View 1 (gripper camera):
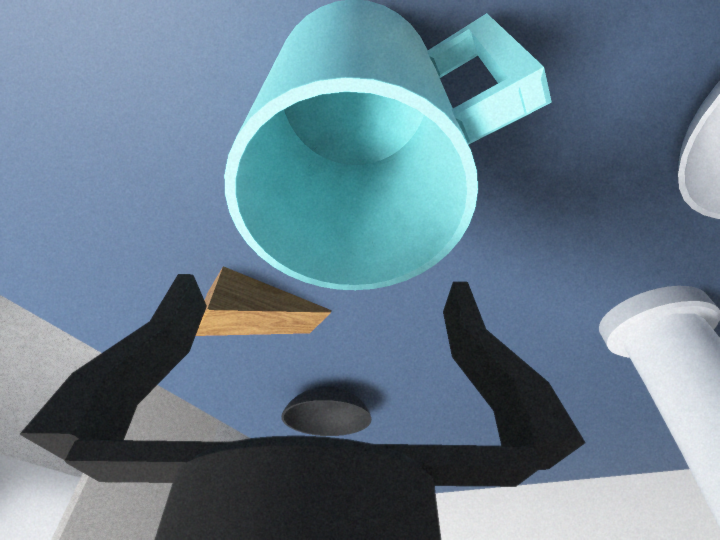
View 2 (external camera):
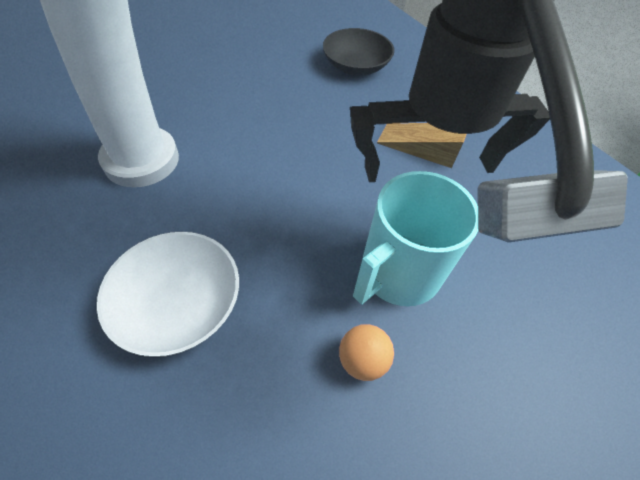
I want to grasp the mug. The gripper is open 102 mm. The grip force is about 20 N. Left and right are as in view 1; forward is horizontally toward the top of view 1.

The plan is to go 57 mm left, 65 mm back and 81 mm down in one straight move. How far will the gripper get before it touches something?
All the way
